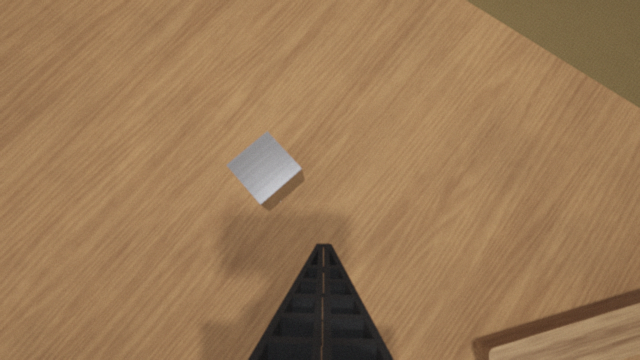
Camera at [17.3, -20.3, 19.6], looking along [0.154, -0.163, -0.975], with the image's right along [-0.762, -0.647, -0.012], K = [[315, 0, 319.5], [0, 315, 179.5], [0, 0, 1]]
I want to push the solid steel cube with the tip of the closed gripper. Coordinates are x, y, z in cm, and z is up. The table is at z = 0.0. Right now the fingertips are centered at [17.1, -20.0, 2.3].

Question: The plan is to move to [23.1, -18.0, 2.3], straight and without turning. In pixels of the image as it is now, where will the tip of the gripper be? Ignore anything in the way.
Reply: [216, 215]

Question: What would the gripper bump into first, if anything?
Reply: Nothing
